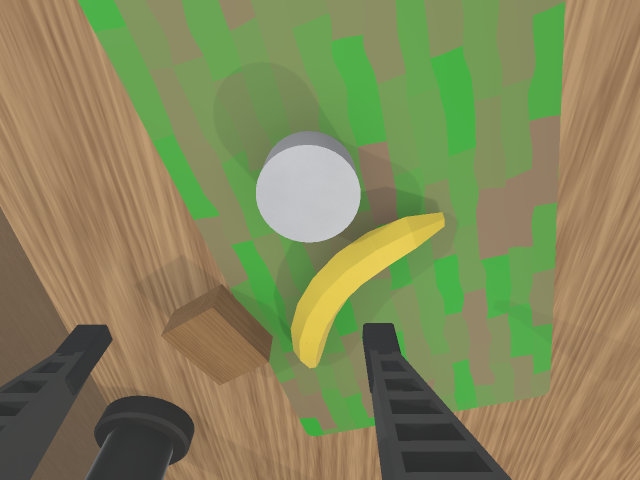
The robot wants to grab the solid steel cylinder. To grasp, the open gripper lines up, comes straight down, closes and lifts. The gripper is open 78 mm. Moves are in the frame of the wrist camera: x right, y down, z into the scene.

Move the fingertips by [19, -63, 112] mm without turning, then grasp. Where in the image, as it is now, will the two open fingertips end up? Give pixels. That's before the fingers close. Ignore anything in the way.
[246, 184] and [371, 183]

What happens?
It's held firmly, and lifts cleanly.

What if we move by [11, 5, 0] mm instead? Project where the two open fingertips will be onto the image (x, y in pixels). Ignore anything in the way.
[146, 347] and [398, 346]

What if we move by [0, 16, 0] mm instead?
[110, 384] and [362, 383]

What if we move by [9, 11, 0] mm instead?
[139, 367] and [391, 366]
